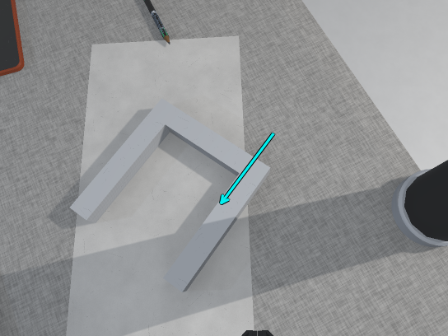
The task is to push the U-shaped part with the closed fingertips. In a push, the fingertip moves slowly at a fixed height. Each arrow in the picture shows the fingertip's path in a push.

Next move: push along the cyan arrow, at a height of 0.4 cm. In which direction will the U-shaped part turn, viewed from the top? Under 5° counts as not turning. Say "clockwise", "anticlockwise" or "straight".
clockwise
